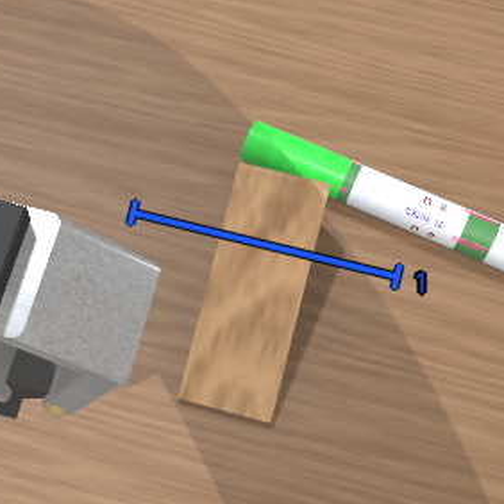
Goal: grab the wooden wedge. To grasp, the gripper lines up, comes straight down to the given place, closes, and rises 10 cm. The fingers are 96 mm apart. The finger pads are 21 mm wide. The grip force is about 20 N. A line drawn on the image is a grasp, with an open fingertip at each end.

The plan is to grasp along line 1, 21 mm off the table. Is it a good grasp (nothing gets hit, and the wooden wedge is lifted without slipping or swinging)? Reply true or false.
true
